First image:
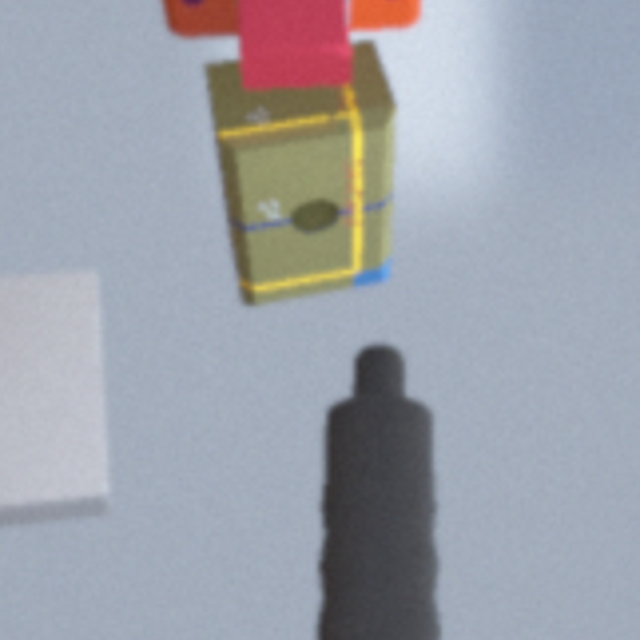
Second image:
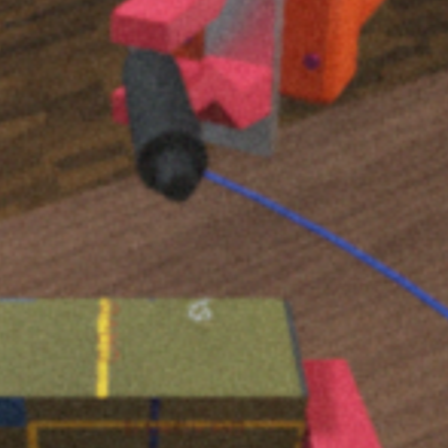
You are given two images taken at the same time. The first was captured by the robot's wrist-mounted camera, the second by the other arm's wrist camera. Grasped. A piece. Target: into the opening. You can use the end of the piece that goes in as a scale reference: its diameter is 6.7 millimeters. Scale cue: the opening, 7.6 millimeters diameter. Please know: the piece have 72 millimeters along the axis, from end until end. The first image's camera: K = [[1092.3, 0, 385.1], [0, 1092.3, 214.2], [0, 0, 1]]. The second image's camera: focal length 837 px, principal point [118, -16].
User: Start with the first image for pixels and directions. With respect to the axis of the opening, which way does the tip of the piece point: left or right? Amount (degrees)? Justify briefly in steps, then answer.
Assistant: Tip at [379, 354]
30 mm back along its center line: [378, 589]
If it were straight, that would be at [440, 577]
The difference has a component of 62.6 px left
At about 8.86 px/mm, that's 62.6 / 8.86 = 7.1 mm
Its rear end leans asin(7.1 / 30) = 14° that way, so its tip points right
Answer: 14° right
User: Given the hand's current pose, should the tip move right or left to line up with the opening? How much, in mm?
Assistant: 3.8 mm left
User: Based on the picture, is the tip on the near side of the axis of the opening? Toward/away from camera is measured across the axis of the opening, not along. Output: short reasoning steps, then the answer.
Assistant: The first image: tip at [379, 354], opening at [314, 216]
The second image: tip at [179, 189], opening at [149, 346]
Let g be the gap along the axis, d the offset away from the first image's camera, and s the offset to the right in the first image
s ≈ 3.8 mm
In the first image it looks 19.3 mm out along the axis: 0.79 g + 0.62 d - 0.01 s = 19.3
In the second image it looks 6.1 mm across the axis (right is positive): -0.98 d + 0.18 s = 6.1
Solving: g = 28.8 mm, d = -5.5 mm
Answer: Yes
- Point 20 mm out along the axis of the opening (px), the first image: [342, 327]
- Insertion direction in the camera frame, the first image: [-0.23, -0.76, 0.61]
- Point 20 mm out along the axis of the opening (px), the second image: [145, 240]
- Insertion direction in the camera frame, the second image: [0.00, 0.51, -0.86]
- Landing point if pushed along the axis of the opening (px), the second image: [191, 333]
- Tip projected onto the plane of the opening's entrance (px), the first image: [333, 187]
